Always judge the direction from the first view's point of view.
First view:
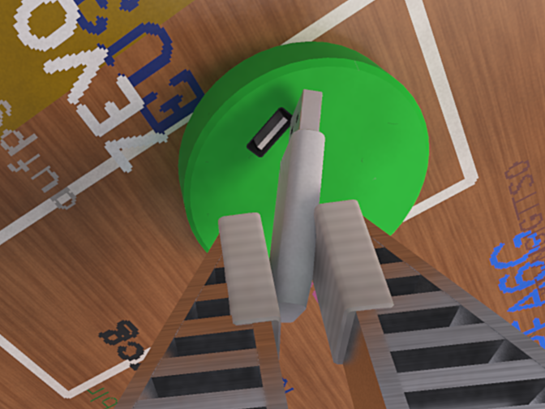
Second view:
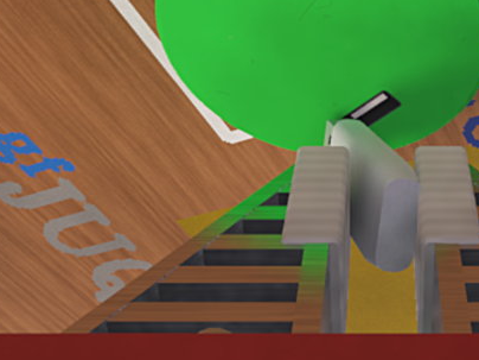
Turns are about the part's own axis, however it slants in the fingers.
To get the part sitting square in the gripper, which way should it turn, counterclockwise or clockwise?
counterclockwise

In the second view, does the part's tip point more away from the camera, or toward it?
away

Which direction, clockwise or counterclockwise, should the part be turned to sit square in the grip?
counterclockwise
